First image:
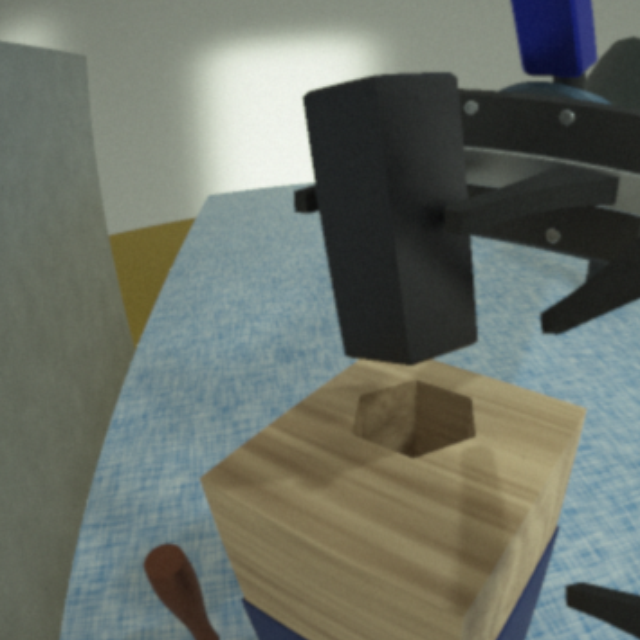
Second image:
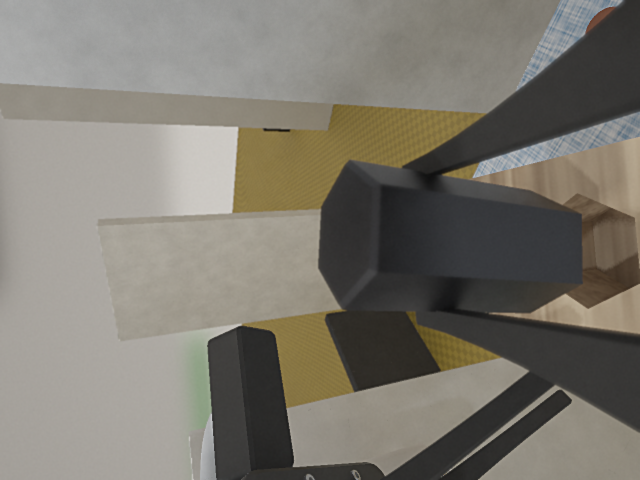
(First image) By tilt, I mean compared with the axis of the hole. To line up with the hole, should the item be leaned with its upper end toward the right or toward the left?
Its upper end should be leaned toward the right.
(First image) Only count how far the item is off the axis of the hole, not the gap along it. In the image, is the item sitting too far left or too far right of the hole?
Left
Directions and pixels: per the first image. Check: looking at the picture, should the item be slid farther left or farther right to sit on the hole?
Farther right
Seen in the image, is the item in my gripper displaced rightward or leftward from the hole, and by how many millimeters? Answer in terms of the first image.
Leftward, 1 mm
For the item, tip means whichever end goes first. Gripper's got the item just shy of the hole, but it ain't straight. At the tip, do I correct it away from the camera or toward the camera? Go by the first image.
Away
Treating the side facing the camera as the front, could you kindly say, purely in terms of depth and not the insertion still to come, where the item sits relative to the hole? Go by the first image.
Behind it
